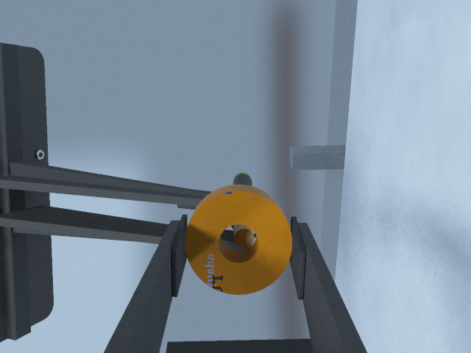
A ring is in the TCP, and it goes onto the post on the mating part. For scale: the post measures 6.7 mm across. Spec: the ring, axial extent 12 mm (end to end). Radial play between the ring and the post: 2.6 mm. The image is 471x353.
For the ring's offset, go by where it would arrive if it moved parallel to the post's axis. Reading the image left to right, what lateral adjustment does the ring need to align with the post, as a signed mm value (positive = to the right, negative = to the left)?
+2 mm
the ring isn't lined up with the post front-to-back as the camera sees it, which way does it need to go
back, away from the camera
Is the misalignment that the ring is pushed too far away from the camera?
No
